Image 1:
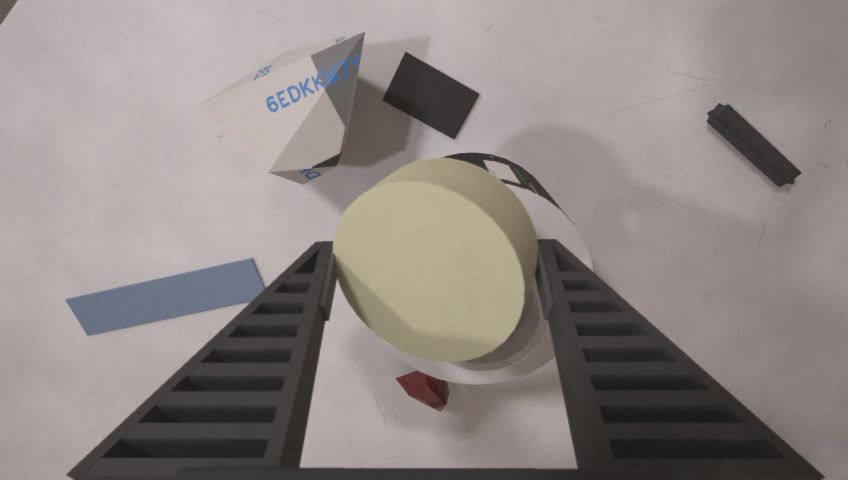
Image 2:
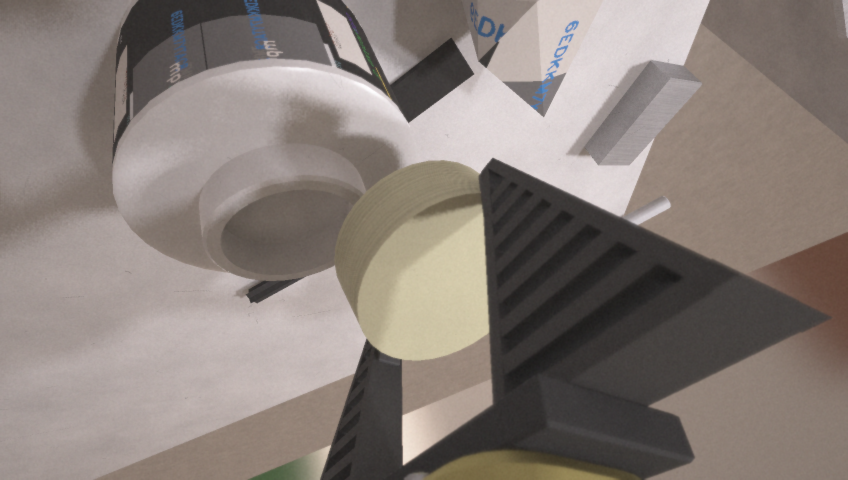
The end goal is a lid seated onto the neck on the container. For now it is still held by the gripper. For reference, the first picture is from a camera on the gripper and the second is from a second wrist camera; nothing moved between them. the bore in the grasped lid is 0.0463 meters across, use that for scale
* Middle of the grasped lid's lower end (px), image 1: (447, 244)
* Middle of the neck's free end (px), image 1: (483, 317)
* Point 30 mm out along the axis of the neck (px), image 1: (495, 378)
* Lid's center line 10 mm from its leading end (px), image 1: (434, 261)
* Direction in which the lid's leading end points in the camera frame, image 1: [0.37, -0.43, 0.82]
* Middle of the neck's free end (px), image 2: (294, 236)
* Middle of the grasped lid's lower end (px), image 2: (422, 244)
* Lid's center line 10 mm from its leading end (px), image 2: (437, 263)
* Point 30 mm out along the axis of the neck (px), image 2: (317, 335)
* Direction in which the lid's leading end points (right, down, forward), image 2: [-0.42, -0.51, 0.75]
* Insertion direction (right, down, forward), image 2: [-0.33, -0.79, 0.52]
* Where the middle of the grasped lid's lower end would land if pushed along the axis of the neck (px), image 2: (409, 214)
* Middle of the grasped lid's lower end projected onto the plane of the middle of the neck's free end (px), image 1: (446, 230)
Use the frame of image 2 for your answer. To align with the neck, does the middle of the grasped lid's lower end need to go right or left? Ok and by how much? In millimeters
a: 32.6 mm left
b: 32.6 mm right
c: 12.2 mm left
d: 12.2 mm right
a
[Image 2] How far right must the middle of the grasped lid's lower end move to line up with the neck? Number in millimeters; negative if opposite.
-32.6
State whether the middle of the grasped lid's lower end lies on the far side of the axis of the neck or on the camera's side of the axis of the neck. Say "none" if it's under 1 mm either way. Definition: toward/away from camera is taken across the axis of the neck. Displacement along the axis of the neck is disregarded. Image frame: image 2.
Far side
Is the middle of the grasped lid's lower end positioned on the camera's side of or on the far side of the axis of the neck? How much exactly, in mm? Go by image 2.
6.8 mm to the far side
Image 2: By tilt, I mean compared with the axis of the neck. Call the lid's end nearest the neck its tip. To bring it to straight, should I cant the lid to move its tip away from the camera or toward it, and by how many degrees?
Tip toward the camera, 20°
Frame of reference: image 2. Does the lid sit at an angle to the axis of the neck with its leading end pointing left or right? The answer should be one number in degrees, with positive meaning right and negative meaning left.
-8
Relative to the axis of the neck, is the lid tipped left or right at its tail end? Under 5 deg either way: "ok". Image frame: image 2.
Right
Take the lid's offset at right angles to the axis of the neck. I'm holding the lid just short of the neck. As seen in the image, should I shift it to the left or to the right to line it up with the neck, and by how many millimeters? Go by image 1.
To the right, 7.6 mm
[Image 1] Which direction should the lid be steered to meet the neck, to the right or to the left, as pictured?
It should be steered to the right.
